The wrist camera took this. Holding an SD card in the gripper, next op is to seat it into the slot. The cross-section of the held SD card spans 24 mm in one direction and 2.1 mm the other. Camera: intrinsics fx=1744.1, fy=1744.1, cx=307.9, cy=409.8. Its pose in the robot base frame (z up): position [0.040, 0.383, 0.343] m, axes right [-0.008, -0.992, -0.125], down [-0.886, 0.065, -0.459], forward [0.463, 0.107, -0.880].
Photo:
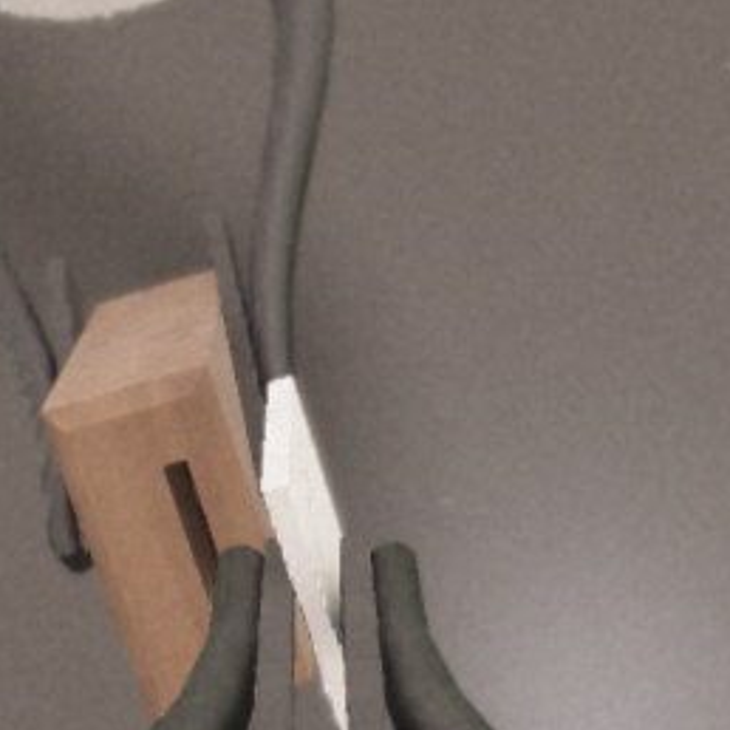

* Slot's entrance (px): [210, 570]
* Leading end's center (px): [317, 496]
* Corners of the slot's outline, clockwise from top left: [161, 466], [186, 458], [258, 670], [234, 677]
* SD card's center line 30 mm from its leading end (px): [319, 617]
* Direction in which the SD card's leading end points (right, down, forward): [0.00, -0.27, 0.96]
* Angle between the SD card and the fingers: 0.0°
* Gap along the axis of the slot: 12.8 mm
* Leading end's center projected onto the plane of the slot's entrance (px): [316, 456]
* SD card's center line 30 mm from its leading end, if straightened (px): [319, 617]
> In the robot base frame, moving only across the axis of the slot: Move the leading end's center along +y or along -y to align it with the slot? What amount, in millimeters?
+y, 12.0 mm
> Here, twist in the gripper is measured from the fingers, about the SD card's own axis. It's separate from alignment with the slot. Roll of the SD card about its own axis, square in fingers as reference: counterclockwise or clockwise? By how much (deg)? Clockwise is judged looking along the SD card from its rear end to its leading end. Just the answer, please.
Counterclockwise, 15.7°
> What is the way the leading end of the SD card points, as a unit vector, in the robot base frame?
[0.69, 0.09, -0.72]
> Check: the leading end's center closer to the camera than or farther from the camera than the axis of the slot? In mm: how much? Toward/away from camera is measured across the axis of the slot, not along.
Closer, 13.2 mm
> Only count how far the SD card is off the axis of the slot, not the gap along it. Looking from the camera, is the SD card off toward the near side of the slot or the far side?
Near side
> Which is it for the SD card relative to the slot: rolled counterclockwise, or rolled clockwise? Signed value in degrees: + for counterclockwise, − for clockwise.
-0.2
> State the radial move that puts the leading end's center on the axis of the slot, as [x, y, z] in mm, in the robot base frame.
[-9.0, 12.0, -7.1]
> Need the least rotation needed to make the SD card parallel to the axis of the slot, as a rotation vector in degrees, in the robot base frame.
[0, 0, 0]
